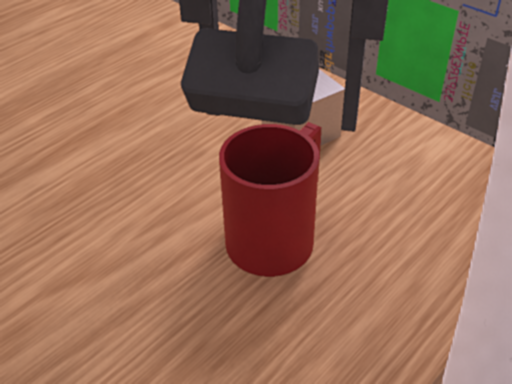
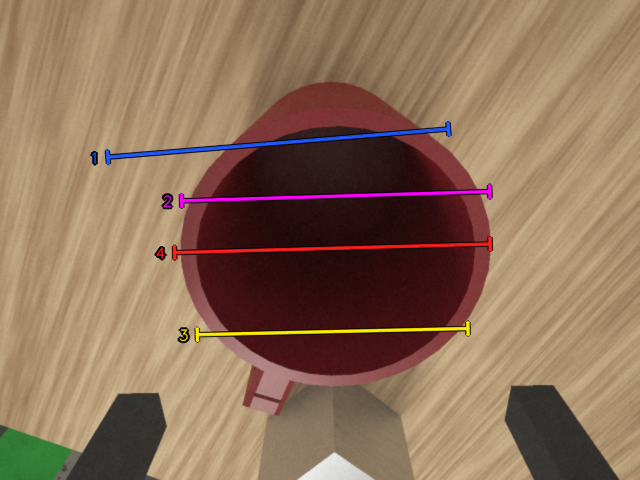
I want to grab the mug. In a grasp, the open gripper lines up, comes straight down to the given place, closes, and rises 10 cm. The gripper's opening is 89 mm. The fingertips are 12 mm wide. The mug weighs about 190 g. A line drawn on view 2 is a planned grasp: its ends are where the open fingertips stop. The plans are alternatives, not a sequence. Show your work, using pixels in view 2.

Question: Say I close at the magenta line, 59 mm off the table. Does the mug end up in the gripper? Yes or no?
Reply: Open fingertips: (181, 200) and (489, 191)
Way in: clear.
The fingers overlap it by 31 mm from their tips.
Width at the pads: 68 mm
Once gripped, the pads press on it head-on.
Weight: about 190 g
Center of mass: (324, 214), 13 mm horizontally from the middle of where it's gripped
The pads can hold that.
Answer: Yes

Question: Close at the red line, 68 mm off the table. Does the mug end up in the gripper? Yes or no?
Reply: Open fingertips: (174, 252) and (490, 243)
Way in: clear.
The fingers overlap it by 23 mm from their tips.
Width at the pads: 68 mm
Once gripped, the pads press on it head-on.
Weight: about 190 g
Center of mass: (324, 214), 0 mm horizontally from the middle of where it's gripped
The pads can hold that.
Answer: Yes
